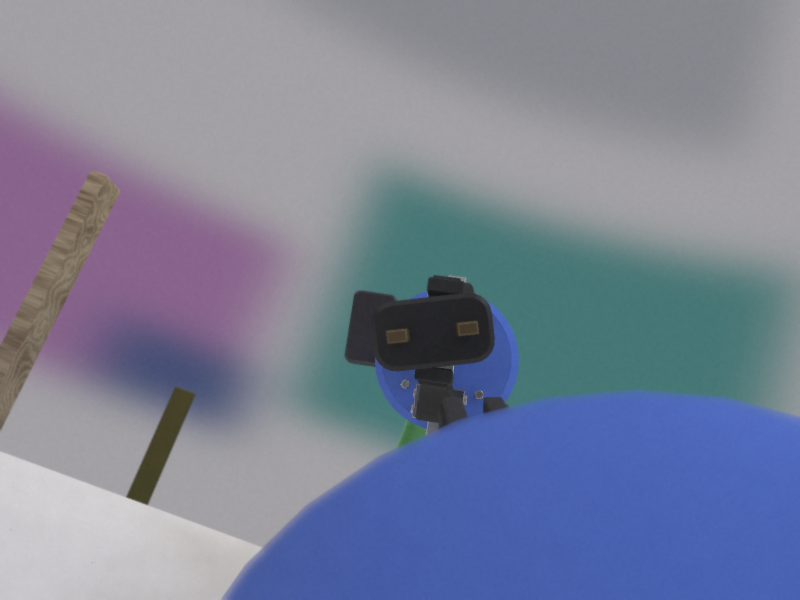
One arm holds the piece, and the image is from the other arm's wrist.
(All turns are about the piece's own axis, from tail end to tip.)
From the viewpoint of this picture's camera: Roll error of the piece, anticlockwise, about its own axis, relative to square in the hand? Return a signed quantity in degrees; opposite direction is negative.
+14

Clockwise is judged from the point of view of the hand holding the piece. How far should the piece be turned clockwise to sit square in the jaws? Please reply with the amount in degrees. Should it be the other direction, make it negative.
-14

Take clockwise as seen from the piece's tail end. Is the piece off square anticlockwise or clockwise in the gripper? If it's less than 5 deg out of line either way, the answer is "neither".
Clockwise

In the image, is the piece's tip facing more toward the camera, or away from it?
Toward
